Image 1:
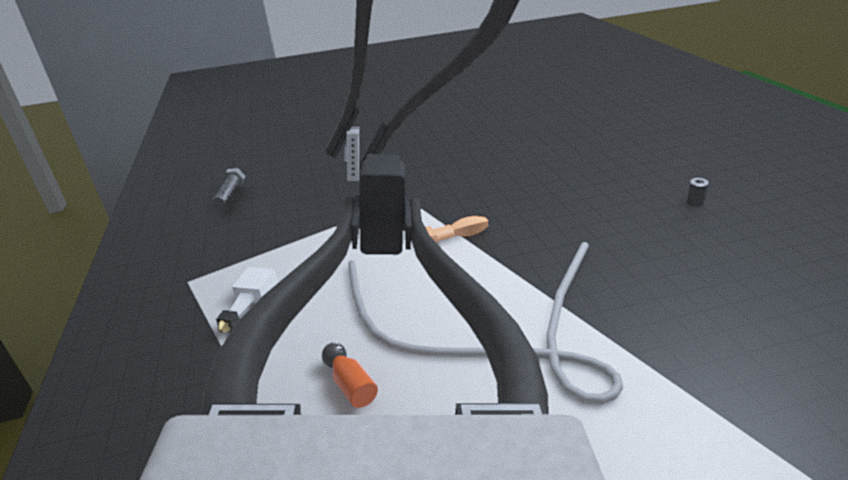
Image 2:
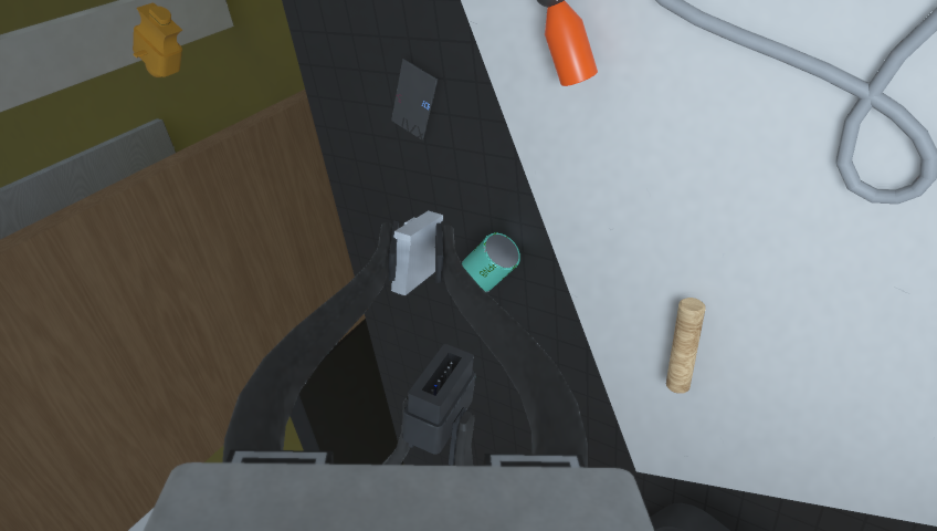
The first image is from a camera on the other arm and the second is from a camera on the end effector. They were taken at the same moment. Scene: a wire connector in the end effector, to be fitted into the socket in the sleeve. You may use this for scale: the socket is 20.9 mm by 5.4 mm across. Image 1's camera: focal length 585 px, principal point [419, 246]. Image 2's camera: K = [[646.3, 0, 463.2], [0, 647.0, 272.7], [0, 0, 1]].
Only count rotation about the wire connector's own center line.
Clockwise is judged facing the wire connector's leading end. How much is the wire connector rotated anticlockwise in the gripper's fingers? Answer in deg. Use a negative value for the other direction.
27
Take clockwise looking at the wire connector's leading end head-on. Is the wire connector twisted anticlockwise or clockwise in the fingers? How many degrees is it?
Anticlockwise, 27 degrees
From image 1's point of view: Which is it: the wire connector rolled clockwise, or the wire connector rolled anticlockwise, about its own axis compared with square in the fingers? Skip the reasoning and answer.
Anticlockwise
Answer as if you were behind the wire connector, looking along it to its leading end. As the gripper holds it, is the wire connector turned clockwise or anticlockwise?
Clockwise
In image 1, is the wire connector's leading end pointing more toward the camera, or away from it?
Toward
